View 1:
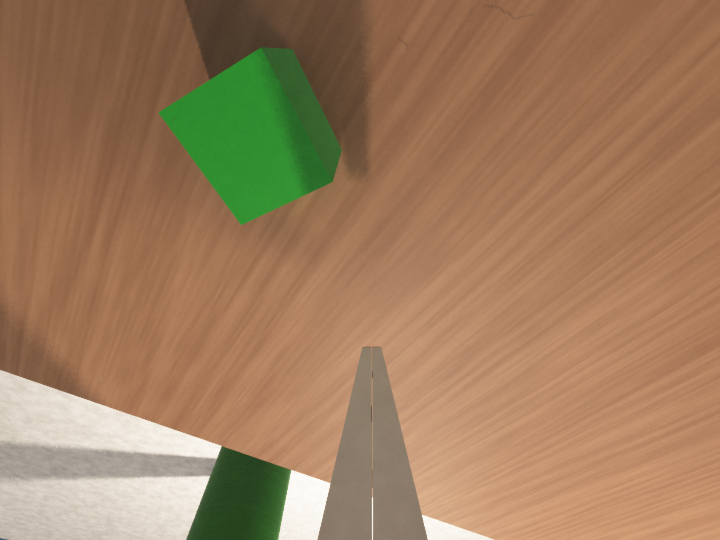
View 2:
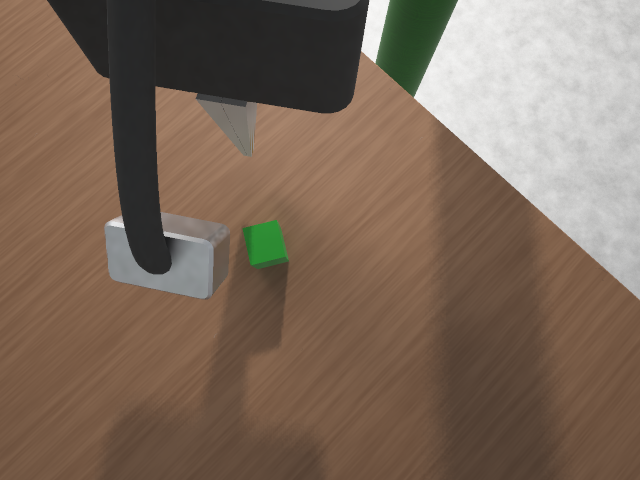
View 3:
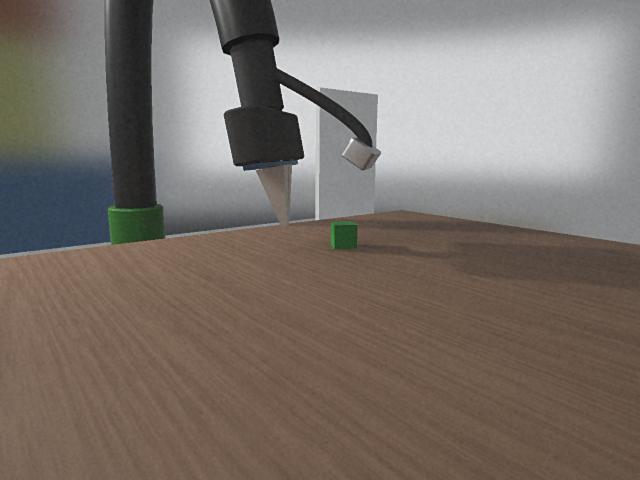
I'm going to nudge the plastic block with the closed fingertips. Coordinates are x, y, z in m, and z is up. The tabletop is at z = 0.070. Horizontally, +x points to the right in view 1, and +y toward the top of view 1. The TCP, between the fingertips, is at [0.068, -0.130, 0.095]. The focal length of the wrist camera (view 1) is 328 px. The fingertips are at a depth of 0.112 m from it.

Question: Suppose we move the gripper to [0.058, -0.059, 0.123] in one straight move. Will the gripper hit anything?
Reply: No.

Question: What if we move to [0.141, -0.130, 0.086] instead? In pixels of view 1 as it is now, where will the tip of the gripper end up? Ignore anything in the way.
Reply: [576, 335]

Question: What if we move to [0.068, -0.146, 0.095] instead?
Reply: [370, 380]

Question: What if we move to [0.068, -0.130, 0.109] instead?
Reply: [371, 385]
